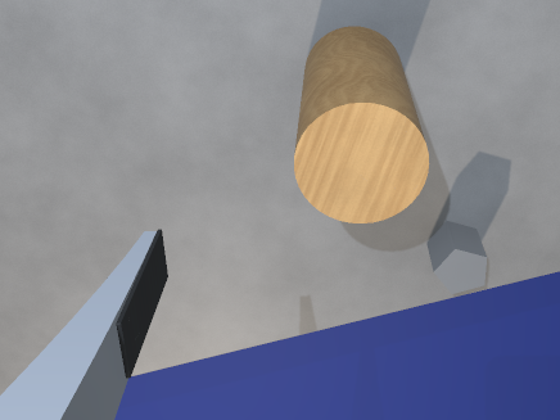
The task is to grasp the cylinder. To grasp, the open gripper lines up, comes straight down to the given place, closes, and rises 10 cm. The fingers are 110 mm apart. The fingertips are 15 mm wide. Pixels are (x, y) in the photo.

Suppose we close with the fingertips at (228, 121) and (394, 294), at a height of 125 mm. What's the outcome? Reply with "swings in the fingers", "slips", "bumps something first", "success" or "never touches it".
never touches it
